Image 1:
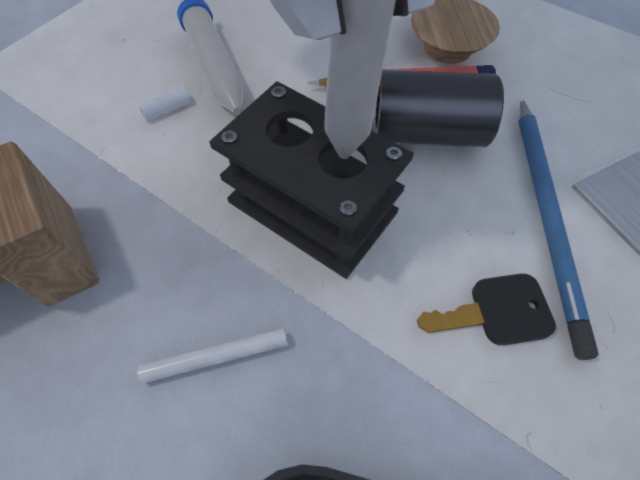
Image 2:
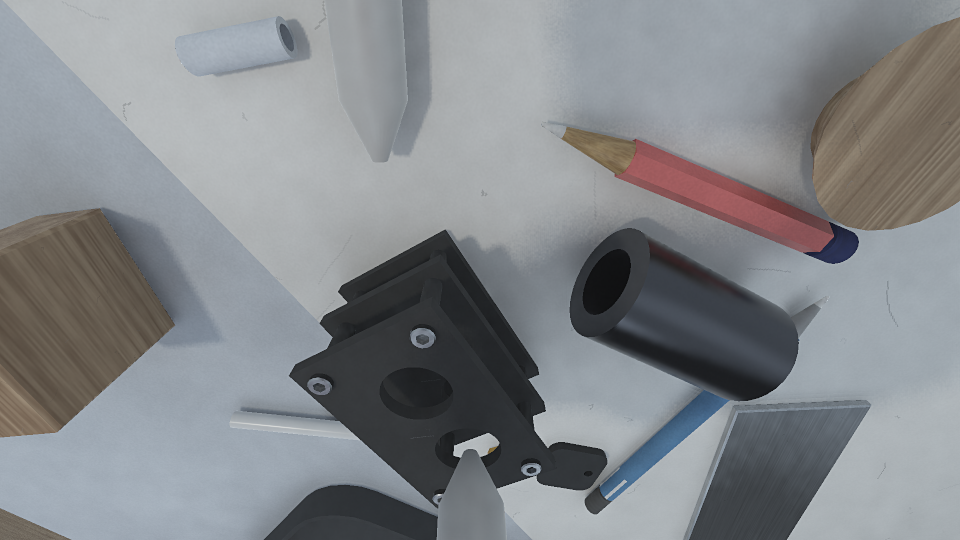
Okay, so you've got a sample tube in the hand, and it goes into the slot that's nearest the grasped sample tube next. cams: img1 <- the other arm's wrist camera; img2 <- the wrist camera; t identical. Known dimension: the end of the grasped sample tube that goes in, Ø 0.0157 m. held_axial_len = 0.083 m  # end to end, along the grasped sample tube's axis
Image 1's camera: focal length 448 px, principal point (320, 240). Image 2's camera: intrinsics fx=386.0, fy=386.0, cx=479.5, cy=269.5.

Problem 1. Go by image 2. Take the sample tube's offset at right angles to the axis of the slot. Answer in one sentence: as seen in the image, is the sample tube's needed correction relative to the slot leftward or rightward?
Its needed correction is leftward.
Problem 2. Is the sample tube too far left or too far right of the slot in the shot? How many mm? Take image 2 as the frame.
Right, 0.6 mm
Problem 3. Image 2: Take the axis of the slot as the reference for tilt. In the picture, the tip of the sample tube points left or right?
left
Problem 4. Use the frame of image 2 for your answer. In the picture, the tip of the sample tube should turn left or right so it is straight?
right
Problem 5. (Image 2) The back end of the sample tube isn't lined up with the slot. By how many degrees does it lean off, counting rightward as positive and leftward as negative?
+2°
